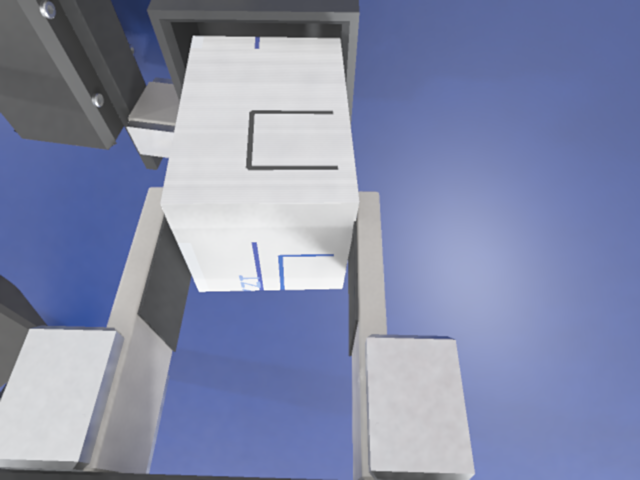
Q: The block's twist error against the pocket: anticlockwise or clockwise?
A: The twist error is clockwise.
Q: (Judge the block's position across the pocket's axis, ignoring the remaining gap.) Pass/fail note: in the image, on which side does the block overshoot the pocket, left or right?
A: Right
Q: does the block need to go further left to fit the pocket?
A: yes
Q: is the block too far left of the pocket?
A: no
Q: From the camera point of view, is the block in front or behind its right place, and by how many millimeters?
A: In front, 2.2 mm
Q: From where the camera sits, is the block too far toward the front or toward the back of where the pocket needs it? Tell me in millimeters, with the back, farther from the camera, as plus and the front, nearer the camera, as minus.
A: -2.2 mm
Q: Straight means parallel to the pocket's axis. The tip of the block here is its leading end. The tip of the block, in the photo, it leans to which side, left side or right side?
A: left
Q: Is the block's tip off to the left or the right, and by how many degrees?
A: The left, 4.0°
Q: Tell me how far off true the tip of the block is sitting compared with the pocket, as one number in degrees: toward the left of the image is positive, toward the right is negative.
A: 4.0°
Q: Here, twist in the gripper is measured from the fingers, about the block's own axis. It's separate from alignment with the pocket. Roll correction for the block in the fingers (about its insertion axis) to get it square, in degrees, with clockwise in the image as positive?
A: -2.8°
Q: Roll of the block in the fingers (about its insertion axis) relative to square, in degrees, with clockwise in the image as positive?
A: 2.8°
